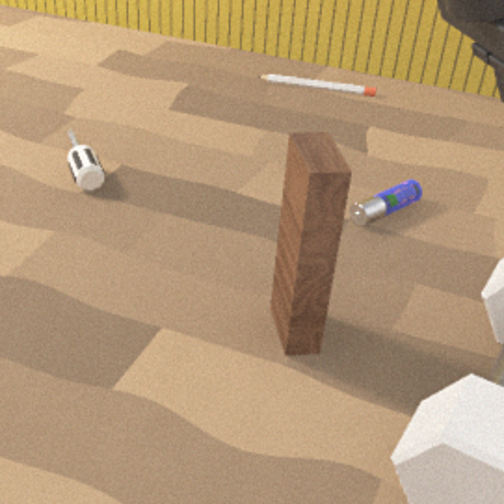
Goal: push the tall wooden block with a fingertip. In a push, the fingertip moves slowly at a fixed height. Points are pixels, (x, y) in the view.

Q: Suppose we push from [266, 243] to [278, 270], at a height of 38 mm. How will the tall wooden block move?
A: It slides, and turns counterclockwise by about 10° (seen from above).
